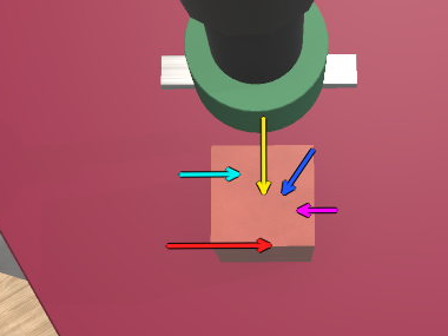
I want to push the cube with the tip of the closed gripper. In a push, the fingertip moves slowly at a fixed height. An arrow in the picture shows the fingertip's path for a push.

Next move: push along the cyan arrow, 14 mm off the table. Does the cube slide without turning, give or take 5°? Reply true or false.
false
